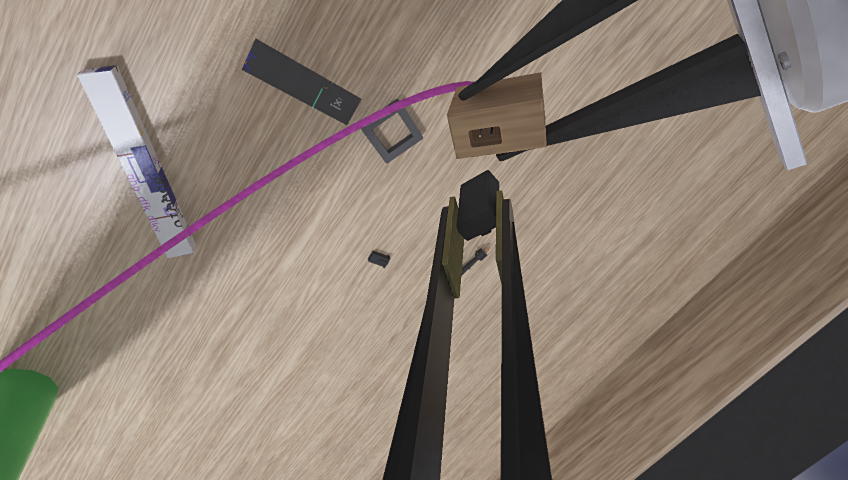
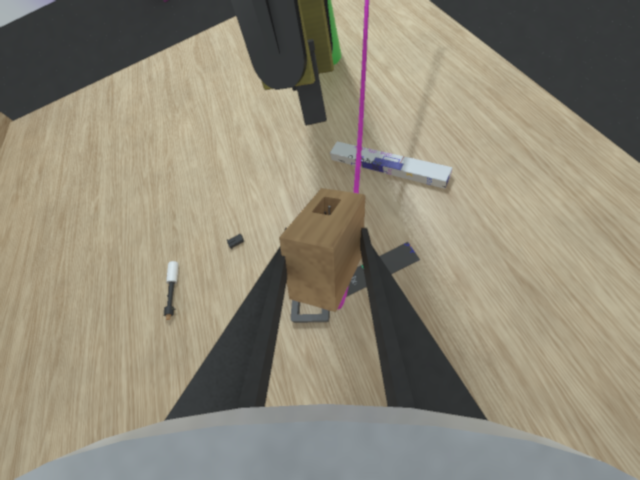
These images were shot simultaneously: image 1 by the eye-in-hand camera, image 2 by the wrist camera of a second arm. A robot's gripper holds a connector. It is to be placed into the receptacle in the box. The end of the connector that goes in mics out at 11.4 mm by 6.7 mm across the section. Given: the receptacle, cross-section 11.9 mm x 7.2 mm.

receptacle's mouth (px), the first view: [485, 137]
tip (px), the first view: [479, 183]
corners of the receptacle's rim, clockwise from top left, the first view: [467, 130], [499, 125], [502, 143], [471, 148]
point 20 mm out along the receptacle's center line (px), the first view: [480, 162]
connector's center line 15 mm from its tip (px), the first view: [478, 214]
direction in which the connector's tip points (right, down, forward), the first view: [0.12, -0.72, 0.69]
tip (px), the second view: [315, 119]
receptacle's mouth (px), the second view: [326, 205]
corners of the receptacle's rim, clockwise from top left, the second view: [323, 196], [341, 199], [330, 215], [311, 212]
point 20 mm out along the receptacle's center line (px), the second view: [324, 152]
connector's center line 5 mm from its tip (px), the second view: [312, 101]
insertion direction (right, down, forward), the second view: [0.04, 0.80, 0.60]
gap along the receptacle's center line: 30.3 mm
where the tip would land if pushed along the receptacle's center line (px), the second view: [320, 205]
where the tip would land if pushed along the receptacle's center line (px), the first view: [487, 142]

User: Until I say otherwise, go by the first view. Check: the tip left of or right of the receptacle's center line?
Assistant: right

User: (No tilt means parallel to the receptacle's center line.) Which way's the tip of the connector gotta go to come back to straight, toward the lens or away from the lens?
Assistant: Away

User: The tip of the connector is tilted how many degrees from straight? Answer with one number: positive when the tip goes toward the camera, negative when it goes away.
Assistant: +7.3°

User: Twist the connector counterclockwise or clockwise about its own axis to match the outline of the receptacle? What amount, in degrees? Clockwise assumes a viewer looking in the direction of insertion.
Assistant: clockwise, 25.5°

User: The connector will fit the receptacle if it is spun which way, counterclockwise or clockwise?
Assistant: clockwise

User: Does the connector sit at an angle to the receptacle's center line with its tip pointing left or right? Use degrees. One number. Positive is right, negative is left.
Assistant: -4.5

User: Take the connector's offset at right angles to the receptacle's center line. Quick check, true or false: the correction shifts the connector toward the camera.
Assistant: True

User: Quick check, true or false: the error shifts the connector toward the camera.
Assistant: False

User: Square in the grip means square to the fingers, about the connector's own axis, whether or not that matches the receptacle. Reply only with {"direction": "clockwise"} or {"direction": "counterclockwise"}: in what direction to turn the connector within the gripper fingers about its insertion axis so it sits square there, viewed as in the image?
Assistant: {"direction": "clockwise"}

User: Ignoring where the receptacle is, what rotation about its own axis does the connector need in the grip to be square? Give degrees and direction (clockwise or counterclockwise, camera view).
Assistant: 25.5° clockwise
